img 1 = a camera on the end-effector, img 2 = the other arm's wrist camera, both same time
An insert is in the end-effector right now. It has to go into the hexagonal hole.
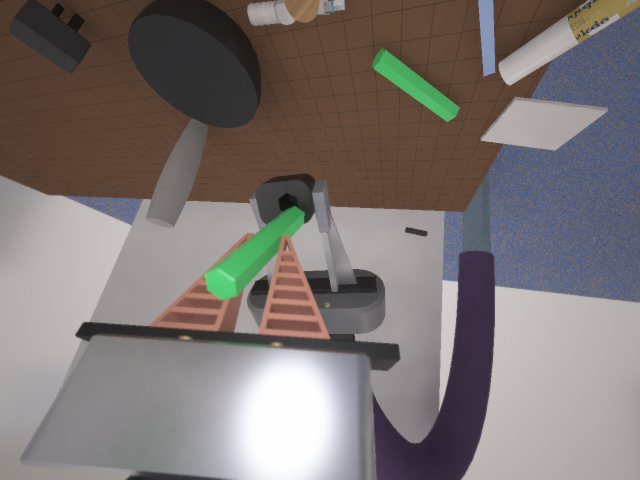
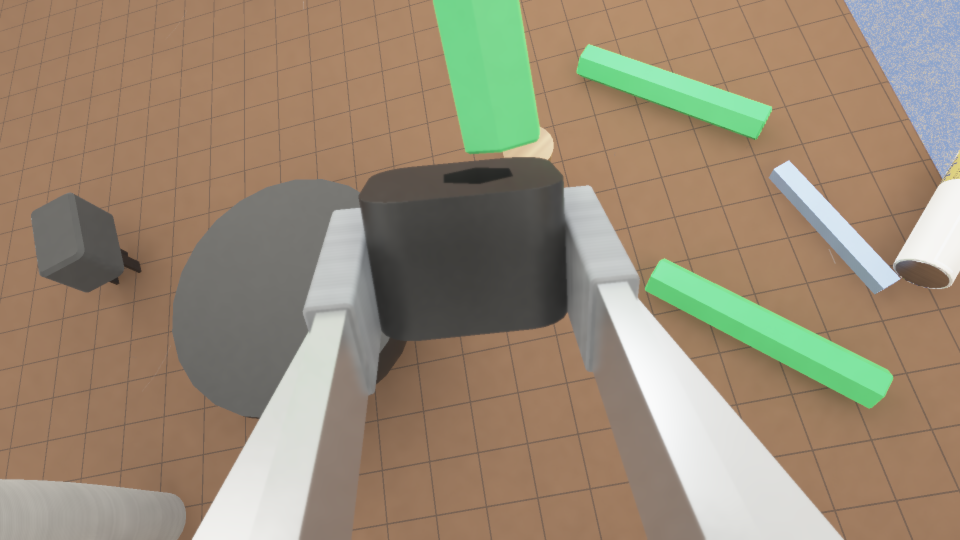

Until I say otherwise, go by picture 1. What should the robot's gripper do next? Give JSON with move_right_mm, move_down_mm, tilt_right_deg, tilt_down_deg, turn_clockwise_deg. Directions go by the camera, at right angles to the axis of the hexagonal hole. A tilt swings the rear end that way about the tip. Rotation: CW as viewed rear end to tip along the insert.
{"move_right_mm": -6.3, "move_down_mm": -6.9, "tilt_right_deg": 7, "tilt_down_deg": -1, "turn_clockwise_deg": -10}
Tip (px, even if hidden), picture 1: (295, 216)
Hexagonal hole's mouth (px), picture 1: (288, 203)
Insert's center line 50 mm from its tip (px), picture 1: (261, 247)
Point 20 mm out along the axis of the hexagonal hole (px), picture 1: (280, 212)
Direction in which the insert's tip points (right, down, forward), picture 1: [0.26, -0.40, 0.88]
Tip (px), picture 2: (504, 144)
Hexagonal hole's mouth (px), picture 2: (477, 175)
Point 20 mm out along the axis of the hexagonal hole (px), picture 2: (468, 72)
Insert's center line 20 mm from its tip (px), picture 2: (482, 31)
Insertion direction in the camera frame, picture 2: [0.09, 0.92, 0.37]
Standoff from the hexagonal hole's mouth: 7.0 mm
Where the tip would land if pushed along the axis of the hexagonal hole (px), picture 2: (506, 180)
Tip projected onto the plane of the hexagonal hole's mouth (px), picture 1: (297, 213)
